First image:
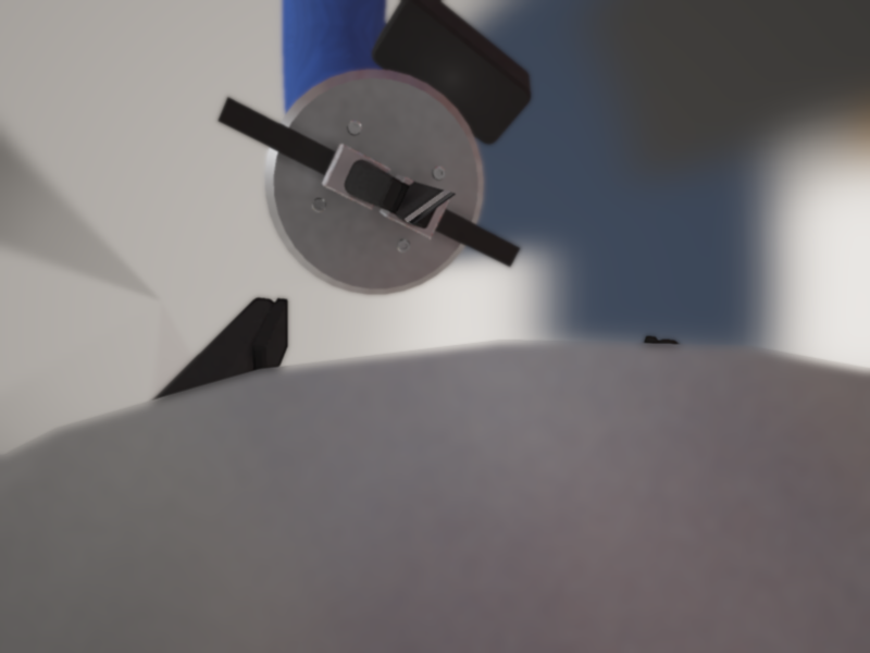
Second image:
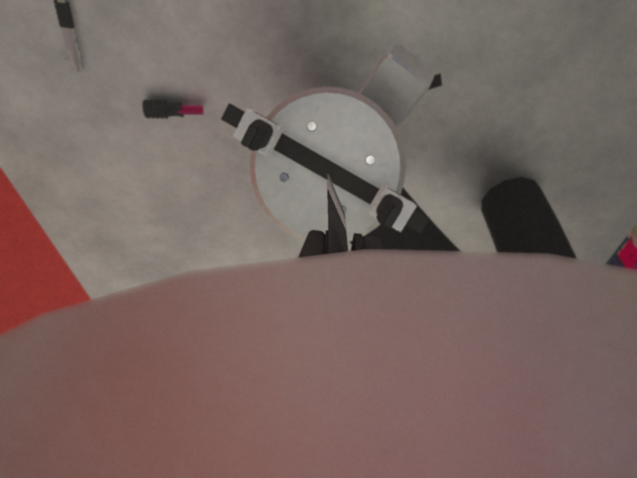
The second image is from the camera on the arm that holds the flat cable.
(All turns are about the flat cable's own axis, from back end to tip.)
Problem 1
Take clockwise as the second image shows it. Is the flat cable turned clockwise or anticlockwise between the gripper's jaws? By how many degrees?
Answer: Anticlockwise, 29°

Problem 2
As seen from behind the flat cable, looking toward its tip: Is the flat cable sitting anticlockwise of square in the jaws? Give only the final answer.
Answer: Yes
